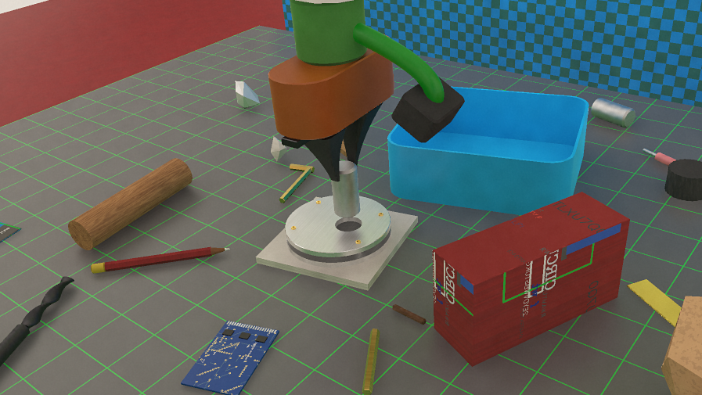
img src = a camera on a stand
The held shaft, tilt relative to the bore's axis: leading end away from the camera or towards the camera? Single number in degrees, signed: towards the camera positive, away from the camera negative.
0
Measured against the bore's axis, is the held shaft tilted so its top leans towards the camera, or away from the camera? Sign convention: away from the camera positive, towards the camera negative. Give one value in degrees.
0
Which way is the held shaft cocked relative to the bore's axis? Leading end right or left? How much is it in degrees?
0°
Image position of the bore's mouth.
(348,224)
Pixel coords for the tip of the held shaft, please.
(347,212)
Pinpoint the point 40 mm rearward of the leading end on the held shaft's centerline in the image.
(343,171)
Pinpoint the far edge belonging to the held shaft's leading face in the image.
(346,206)
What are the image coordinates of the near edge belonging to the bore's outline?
(349,231)
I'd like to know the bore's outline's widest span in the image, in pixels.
27 px
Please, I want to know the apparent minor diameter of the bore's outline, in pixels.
15 px
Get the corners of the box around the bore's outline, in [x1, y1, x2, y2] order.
[335, 216, 362, 231]
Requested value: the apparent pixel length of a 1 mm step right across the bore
1.1
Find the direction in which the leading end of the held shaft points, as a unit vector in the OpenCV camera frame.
[0.07, 0.84, 0.53]
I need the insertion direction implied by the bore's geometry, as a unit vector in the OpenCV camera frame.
[0.07, 0.85, 0.53]
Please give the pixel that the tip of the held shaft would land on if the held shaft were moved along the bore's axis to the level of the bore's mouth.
(348,223)
